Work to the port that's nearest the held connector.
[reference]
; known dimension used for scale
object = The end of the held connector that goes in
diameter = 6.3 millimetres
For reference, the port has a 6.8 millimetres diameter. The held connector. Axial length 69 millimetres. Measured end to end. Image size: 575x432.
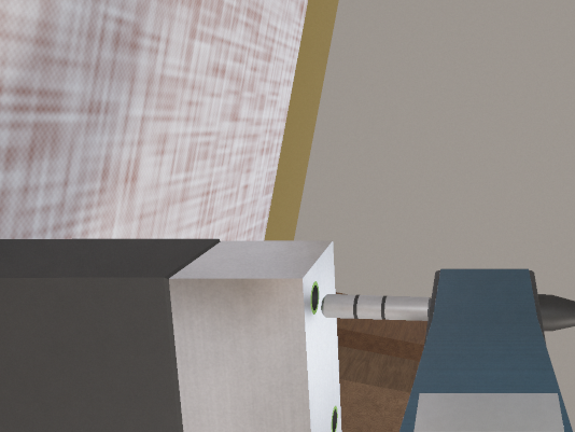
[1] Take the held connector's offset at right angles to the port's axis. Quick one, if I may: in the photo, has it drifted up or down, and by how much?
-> Down, 2.1 mm

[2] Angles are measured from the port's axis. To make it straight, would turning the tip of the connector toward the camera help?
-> Yes

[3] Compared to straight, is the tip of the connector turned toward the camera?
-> No

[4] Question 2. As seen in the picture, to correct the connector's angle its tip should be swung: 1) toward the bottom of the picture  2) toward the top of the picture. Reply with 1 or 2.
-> 1

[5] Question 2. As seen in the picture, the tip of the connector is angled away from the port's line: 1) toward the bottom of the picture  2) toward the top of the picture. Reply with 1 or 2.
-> 2

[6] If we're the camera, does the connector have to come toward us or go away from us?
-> toward us
